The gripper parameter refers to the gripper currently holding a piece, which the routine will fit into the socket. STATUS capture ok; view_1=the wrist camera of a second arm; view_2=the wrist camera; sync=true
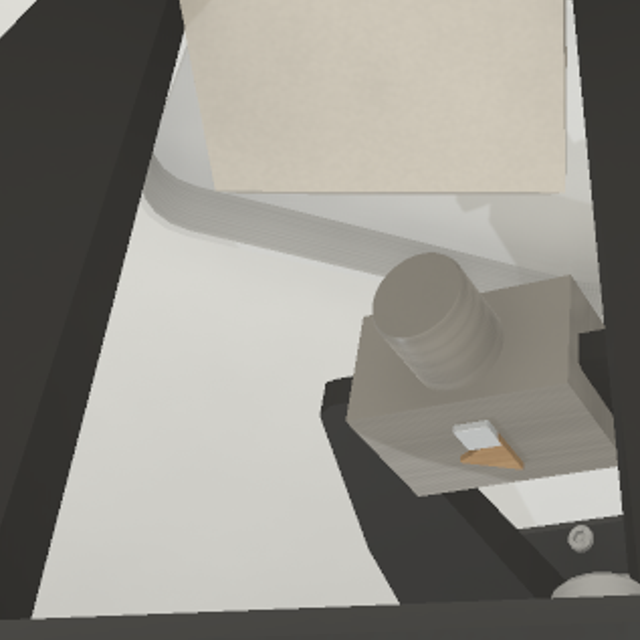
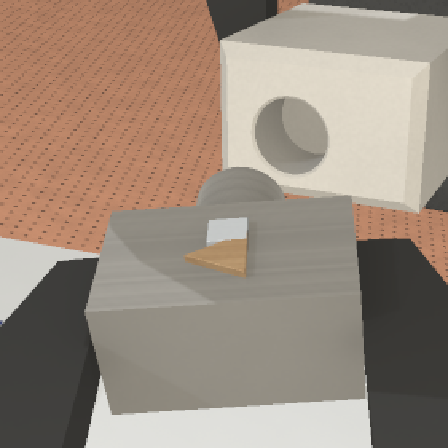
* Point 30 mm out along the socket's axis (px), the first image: (387, 306)
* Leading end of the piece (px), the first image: (415, 294)
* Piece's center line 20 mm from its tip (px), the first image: (477, 370)
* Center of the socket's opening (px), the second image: (289, 137)
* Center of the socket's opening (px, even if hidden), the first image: (367, 125)
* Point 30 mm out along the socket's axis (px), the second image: (219, 190)
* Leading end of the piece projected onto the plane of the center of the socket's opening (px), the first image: (399, 115)

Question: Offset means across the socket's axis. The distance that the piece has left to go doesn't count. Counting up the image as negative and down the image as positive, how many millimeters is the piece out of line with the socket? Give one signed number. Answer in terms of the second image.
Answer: +2.0 mm

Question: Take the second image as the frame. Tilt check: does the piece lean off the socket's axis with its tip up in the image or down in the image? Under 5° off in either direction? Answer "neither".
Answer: Up

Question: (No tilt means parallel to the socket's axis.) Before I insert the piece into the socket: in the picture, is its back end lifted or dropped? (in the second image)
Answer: Dropped
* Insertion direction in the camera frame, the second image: [0.34, -0.42, 0.84]
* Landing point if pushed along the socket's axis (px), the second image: (308, 150)
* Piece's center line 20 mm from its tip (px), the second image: (236, 279)
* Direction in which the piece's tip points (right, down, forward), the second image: [-0.02, -0.61, 0.80]
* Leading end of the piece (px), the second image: (241, 204)

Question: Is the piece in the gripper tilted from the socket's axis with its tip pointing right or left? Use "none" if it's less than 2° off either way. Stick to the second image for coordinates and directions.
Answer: Left

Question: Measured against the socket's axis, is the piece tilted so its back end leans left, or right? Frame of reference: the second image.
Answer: Right

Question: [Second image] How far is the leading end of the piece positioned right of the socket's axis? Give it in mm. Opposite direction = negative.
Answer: 3.6

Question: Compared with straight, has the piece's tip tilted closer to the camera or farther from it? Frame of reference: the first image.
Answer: Closer to the camera.

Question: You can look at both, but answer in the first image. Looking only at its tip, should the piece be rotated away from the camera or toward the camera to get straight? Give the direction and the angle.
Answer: Away from the camera, 7°
